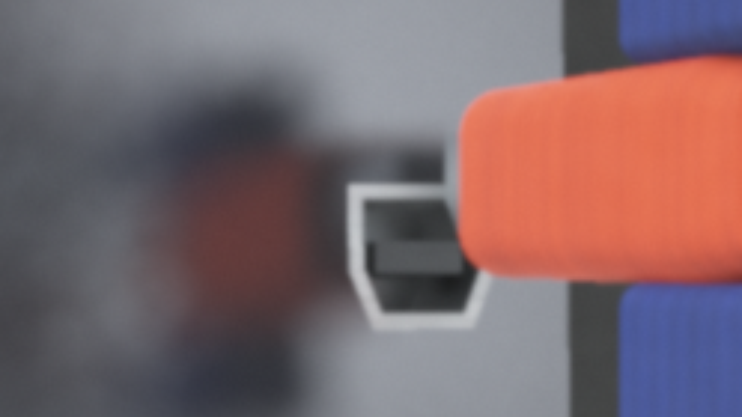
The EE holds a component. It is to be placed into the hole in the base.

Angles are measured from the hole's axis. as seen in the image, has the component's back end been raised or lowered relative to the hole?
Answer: it's been lowered.

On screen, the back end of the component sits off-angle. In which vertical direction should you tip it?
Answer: Up

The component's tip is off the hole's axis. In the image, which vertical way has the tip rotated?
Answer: Up

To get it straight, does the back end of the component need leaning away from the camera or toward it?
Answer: Away from the camera

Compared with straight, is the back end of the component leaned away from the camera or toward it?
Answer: Toward the camera

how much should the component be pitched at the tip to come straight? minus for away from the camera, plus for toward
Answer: +2°

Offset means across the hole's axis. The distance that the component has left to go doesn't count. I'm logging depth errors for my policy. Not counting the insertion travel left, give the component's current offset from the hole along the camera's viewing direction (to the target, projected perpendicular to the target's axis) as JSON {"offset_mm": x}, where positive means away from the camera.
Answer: {"offset_mm": 4.6}

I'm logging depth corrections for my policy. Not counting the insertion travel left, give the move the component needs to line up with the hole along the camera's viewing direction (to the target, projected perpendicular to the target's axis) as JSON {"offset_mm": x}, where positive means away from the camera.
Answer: {"offset_mm": -4.6}

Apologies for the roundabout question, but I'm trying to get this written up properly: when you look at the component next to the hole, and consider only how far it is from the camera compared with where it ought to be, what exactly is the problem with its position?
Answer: It's too far from the camera

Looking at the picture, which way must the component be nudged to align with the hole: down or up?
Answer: Down

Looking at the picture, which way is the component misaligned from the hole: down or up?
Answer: Up
